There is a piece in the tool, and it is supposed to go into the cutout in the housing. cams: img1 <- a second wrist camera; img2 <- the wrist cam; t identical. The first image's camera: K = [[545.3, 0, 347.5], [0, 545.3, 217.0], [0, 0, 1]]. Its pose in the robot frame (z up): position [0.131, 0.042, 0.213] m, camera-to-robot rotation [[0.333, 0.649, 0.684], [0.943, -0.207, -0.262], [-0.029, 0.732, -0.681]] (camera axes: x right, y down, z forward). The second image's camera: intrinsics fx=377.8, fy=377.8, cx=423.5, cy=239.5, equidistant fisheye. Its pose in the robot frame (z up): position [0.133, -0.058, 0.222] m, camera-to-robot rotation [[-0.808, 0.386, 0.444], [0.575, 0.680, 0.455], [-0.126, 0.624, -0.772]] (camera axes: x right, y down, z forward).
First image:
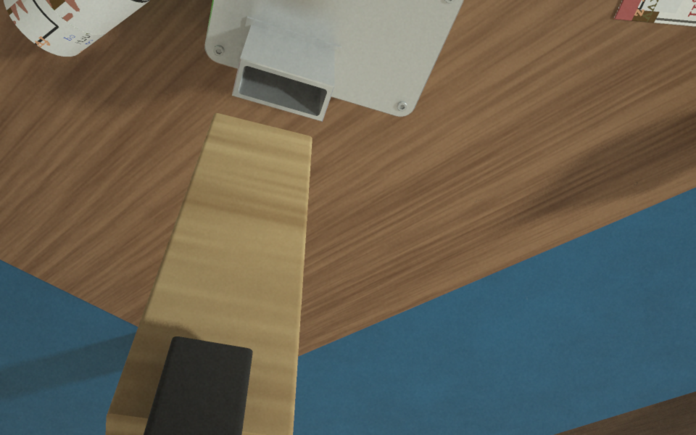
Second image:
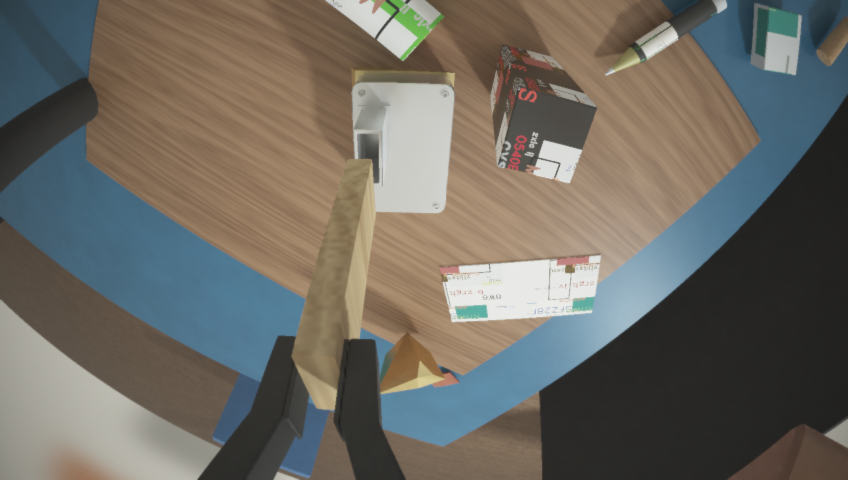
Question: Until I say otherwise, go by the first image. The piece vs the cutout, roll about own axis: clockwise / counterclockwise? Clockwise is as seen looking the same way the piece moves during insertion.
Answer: counterclockwise
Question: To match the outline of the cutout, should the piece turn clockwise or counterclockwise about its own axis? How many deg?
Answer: clockwise, 1.9°
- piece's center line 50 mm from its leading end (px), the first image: x=235, y=264
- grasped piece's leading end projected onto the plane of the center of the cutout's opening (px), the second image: x=370, y=152
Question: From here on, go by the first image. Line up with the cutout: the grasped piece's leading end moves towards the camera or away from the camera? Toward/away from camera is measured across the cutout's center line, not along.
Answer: away
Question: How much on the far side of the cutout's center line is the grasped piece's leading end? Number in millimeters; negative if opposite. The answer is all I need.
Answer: -1.4
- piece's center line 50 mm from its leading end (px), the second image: x=344, y=273
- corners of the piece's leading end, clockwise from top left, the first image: x=214, y=112, x=313, y=136, x=304, y=165, x=209, y=142
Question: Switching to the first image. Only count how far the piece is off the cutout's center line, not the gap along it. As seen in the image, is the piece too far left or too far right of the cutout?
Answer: Too far left
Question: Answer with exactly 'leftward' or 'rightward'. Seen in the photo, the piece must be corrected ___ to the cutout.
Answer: rightward
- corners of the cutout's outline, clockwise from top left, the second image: x=356, y=133, x=378, y=133, x=379, y=183, x=359, y=183
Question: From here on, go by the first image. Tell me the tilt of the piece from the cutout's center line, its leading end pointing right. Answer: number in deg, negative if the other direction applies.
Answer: 0.0
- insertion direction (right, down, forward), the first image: [-0.02, -0.63, 0.77]
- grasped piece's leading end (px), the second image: x=362, y=188
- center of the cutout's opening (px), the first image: x=282, y=91
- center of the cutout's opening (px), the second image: x=368, y=159
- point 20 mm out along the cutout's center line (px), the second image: x=363, y=179
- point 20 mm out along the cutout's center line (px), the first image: x=277, y=121
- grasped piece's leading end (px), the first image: x=260, y=139
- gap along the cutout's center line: 34.2 mm
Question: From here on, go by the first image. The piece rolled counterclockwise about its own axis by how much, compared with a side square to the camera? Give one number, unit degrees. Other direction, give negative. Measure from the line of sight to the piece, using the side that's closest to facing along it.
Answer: -1.3
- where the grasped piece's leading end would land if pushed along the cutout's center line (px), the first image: x=272, y=85
